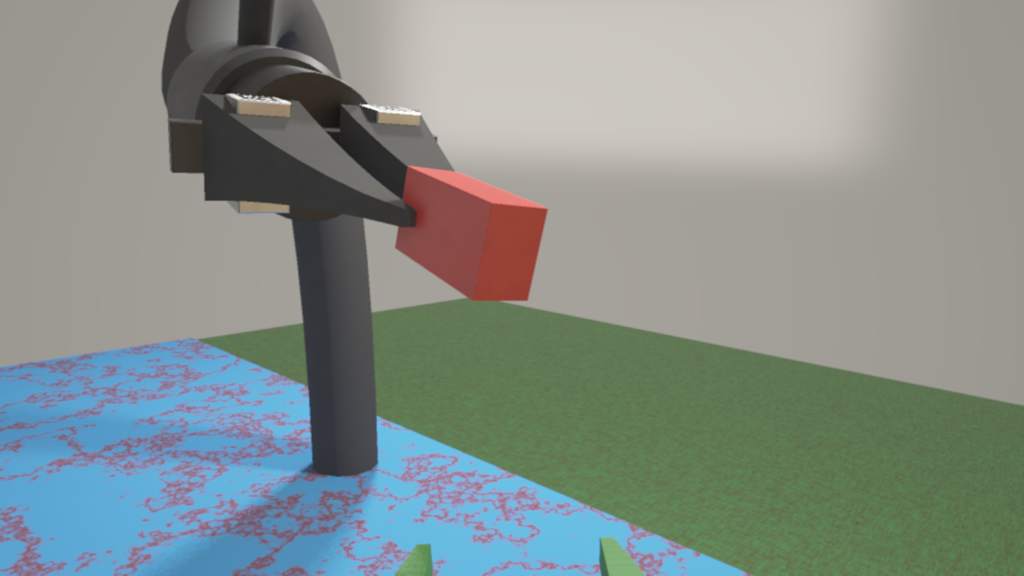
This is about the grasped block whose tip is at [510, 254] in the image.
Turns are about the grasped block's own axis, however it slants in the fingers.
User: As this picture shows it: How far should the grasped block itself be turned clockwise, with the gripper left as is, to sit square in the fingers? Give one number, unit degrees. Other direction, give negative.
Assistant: -5.3
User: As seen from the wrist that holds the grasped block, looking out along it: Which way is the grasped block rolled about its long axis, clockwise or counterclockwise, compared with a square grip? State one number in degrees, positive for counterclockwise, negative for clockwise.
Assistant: 5.3
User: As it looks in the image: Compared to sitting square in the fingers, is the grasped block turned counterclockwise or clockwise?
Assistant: Clockwise
